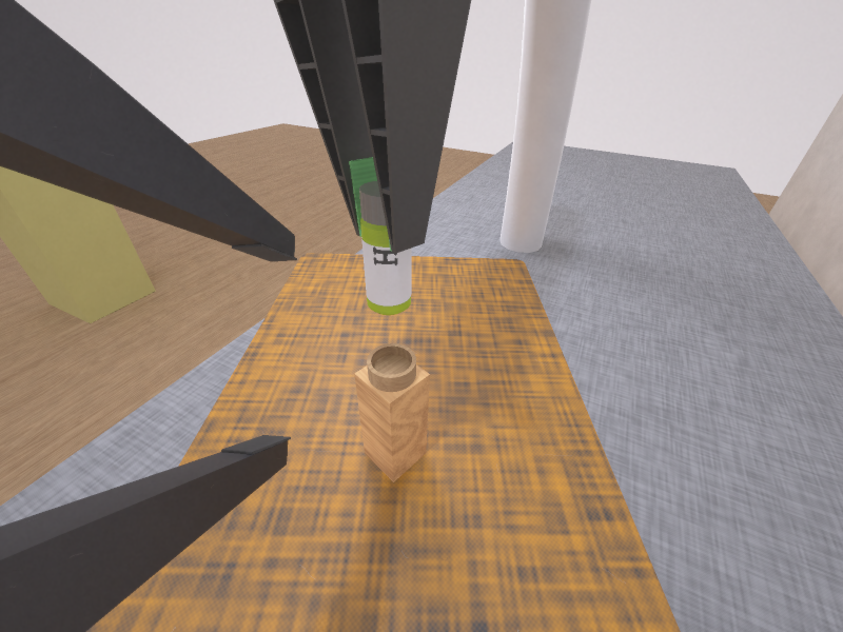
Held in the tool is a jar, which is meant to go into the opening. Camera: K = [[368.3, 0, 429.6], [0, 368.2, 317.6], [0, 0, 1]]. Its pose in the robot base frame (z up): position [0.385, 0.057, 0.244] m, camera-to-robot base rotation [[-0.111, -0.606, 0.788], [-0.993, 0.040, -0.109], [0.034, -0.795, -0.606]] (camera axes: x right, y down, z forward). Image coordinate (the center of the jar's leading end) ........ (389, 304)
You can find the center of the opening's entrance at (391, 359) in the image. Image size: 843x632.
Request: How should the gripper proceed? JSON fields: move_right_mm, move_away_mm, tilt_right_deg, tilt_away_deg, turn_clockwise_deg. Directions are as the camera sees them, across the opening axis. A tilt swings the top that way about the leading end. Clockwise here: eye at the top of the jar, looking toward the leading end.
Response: {"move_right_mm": 0.1, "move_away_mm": 0.1, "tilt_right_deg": 0, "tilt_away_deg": 0, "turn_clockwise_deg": 0}

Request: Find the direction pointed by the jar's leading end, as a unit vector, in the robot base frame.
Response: [0.00, 0.00, -1.00]

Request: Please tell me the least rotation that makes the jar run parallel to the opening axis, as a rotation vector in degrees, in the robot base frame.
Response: [0, 0, 0]

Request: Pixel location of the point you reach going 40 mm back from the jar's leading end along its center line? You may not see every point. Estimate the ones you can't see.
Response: (386, 231)

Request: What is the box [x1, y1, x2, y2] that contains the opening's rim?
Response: [371, 346, 412, 374]

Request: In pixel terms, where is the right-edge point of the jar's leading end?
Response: (407, 303)

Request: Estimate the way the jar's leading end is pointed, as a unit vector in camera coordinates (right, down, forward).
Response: [-0.04, 0.79, 0.61]

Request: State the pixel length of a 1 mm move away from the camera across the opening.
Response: 1.2

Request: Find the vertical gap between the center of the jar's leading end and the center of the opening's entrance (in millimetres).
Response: 39 mm

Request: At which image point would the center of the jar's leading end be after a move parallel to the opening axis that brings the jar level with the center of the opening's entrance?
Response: (391, 359)

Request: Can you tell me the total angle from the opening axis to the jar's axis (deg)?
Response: 0 deg
